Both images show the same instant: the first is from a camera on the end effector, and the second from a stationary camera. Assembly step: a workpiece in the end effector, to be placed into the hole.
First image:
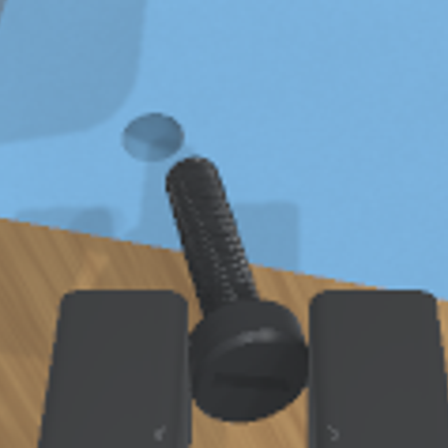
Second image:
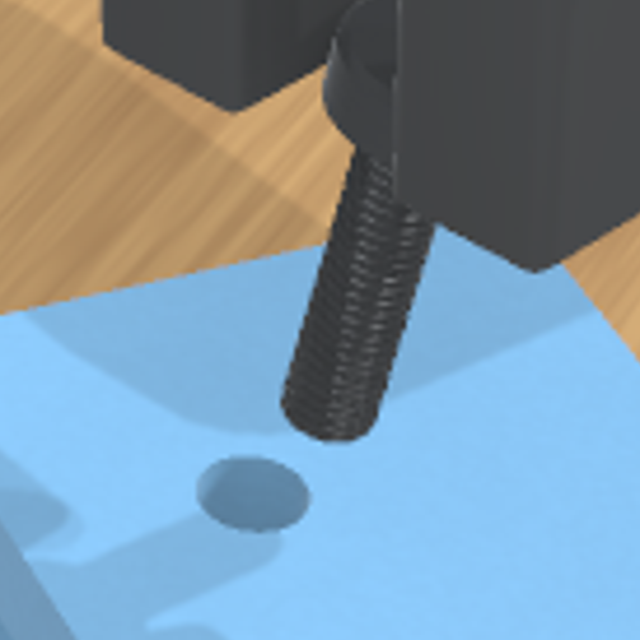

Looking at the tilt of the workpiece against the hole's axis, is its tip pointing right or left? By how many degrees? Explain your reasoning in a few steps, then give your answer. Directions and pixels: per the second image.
Tip at (327, 410)
10 mm back along its center line: (372, 265)
If it were straight, that would be at (351, 252)
The difference has a component of 22.7 px right
At about 20.83 px/mm, that's 22.7 / 20.83 = 1.1 mm
Its back end leans asin(1.1 / 10) = 6° that way, so its tip points left
Answer: 6° left
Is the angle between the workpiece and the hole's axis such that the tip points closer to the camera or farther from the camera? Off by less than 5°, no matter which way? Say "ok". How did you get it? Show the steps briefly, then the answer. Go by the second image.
Tip at (327, 410)
10 mm back along its center line: (372, 265)
If it were straight, that would be at (351, 252)
The difference has a component of 7.8 px closer to the camera
At about 12.81 px/mm, that's 7.8 / 12.81 = 0.6 mm
Its back end leans asin(0.6 / 10) = 3° that way, so its tip points farther from the camera
Answer: ok
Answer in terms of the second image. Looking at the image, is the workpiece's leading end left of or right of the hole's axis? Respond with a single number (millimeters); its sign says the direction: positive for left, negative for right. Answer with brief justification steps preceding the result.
Tip at (327, 410), hole at (252, 493)
Gap along the axis ≈ 7.0 mm
Pushed straight in, it lands at (311, 516)
Its miss has a component of 61.3 px right
Scale that way ≈ 19.83 px/mm
Offset = 61.3 / 19.83 = 3.1 mm
Answer: -3.1
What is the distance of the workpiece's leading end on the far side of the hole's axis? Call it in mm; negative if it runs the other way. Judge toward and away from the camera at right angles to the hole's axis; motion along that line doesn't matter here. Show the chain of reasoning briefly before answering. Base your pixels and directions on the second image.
The second image: tip at (327, 410), hole at (252, 493)
The first image: tip at (191, 177), hole at (152, 138)
Let g be the gap along the axis, d the offset away from the second image's camera, and s the offset to the right in the second image
s ≈ 3.1 mm
In the second image it looks 4.6 mm out along the axis: 0.76 g + 0.65 d - 0.01 s = 4.6
In the first image it looks 3.8 mm out along the axis: 0.64 g - 0.61 d - 0.46 s = 3.8
Solving: g = 7.1 mm, d = -1.1 mm
Answer: -1.1
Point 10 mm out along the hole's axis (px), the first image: (158, 212)
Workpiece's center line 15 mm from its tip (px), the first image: (227, 297)
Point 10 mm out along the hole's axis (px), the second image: (273, 341)
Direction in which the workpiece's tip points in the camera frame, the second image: [-0.21, 0.64, 0.74]
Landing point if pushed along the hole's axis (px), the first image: (185, 126)
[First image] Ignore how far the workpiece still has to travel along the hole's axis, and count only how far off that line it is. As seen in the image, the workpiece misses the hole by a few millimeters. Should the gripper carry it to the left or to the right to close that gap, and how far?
To the left, 3.1 mm
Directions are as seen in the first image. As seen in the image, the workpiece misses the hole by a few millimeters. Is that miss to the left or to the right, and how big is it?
To the right, 3.1 mm
